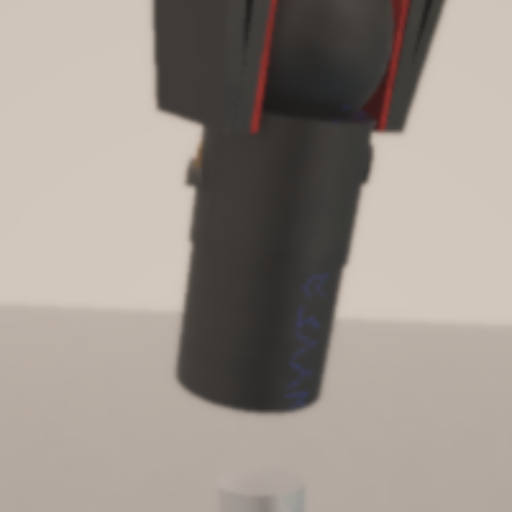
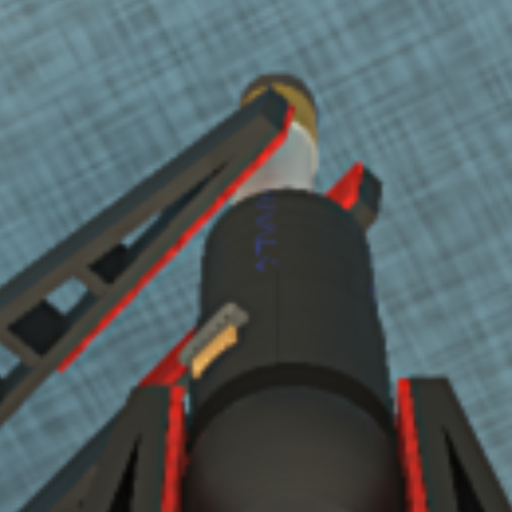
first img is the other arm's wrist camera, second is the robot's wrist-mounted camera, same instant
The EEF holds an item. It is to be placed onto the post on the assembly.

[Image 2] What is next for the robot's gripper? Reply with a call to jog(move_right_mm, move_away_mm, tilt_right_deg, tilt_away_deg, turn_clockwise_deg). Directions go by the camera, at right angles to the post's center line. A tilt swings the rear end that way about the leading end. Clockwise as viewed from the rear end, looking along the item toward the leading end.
jog(-1.6, 4.3, -1, -11, 0)
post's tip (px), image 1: [261, 481]
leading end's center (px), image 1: [247, 384]
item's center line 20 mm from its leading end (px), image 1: [275, 208]
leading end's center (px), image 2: [286, 261]
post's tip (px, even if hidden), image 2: [269, 270]
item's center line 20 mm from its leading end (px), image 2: [289, 378]
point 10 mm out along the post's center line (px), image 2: [268, 303]
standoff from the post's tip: 10 mm
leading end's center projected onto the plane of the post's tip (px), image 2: [287, 230]
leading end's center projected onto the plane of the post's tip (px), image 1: [248, 468]
